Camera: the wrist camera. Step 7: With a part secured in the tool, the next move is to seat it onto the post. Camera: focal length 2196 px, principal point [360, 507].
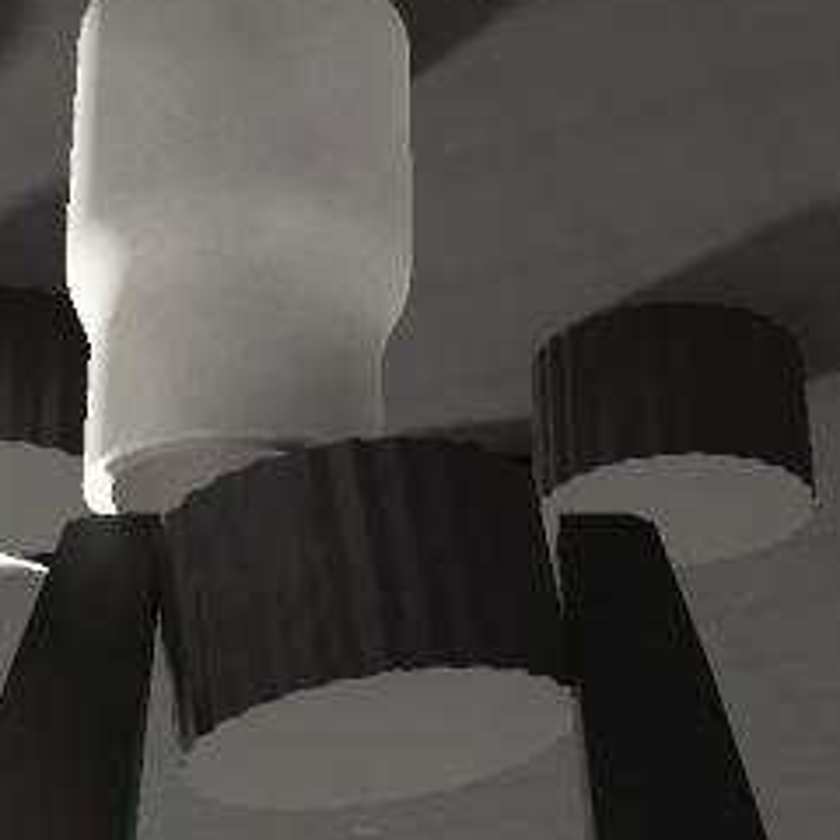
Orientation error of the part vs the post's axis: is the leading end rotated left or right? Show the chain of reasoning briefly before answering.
Leading end at [344, 526]
10 mm back along its center line: [364, 643]
If it were straight, that would be at [344, 645]
The difference has a component of 20.2 px right
At about 13.03 px/mm, that's 20.2 / 13.03 = 1.6 mm
Its tail end leans asin(1.6 / 10) = 9° that way, so its leading end points left
Answer: left
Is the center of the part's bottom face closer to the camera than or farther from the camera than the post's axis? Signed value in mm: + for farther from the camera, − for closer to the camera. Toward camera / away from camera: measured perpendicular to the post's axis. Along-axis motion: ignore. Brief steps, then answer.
Leading end at [344, 526], post at [233, 499]
Gap along the axis ≈ 3.6 mm
Pushed straight on, it lands at [344, 484]
Its miss has a component of 16.8 px closer to the camera
Scale that way ≈ 5.23 px/mm
Offset = 16.8 / 5.23 = 3.2 mm
Answer: -3.2
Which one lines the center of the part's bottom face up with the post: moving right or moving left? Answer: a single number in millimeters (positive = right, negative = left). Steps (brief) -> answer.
Leading end at [344, 526], post at [233, 499]
Gap along the axis ≈ 3.6 mm
Pushed straight on, it lands at [344, 484]
Its miss has a component of 111.3 px right
Scale that way ≈ 12.53 px/mm
Offset = 111.3 / 12.53 = 8.9 mm
Answer: -8.9
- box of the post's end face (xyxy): [89, 436, 375, 555]
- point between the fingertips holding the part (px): [360, 529]
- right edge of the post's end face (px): [376, 501]
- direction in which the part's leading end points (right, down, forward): [-0.16, -0.90, 0.41]
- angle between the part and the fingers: 26°
